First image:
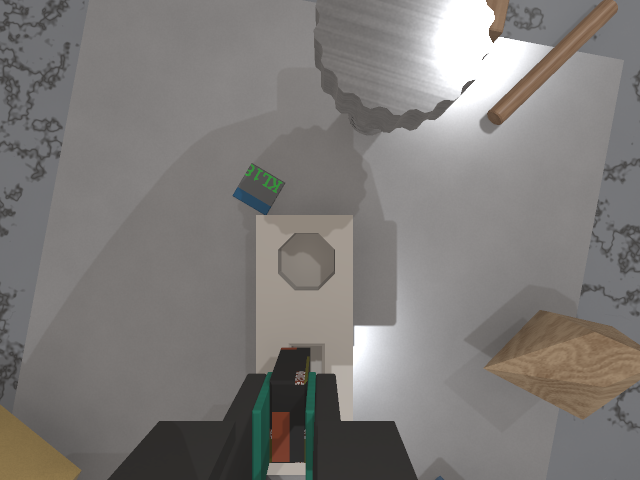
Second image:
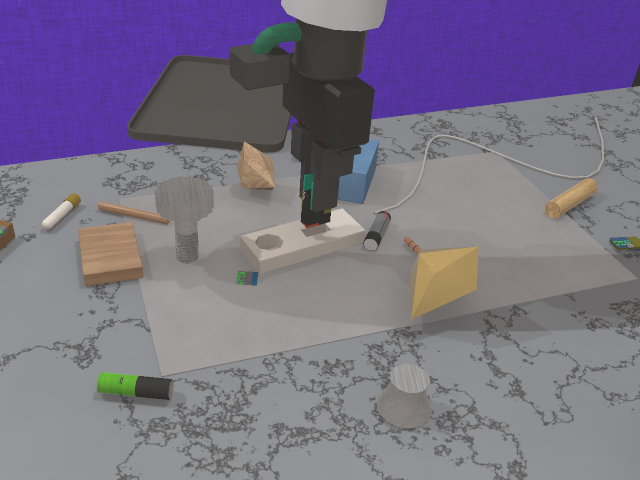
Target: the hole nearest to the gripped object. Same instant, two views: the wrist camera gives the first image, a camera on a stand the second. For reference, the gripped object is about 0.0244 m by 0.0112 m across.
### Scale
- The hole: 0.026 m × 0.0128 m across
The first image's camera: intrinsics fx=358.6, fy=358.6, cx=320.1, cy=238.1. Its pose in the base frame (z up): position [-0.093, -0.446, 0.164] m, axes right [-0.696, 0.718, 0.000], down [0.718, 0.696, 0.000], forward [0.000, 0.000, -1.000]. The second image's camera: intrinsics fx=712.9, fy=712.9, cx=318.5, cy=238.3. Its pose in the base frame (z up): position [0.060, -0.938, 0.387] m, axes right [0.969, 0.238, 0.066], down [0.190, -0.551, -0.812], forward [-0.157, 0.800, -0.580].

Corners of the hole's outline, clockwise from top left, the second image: [300, 228], [324, 221], [331, 229], [307, 236]
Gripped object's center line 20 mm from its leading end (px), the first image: [291, 401]
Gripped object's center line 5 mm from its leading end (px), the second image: [315, 218]
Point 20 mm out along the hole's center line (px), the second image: [317, 210]
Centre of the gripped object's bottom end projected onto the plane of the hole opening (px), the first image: [297, 368]
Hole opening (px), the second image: [316, 228]
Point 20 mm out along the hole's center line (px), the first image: [304, 399]

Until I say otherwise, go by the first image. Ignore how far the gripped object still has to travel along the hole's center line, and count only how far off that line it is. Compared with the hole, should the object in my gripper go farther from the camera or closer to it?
It should go farther from the camera.

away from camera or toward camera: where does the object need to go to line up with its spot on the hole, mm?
away from camera, 3 mm

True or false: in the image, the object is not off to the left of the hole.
False

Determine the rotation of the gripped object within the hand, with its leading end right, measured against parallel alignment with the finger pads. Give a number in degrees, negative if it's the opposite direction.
0
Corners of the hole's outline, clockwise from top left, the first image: [291, 346], [321, 346], [321, 409], [291, 409]
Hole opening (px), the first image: [306, 377]
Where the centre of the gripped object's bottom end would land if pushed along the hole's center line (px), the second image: [314, 232]
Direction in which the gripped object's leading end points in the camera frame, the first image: [0.00, 0.00, 1.00]
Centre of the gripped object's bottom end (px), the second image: [315, 222]
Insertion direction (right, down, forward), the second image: [-0.07, 0.81, 0.58]
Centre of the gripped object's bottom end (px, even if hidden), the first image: [296, 378]

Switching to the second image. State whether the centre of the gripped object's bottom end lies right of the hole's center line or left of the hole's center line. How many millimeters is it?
1 mm left

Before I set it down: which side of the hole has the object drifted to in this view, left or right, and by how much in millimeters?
Left, 1 millimeter
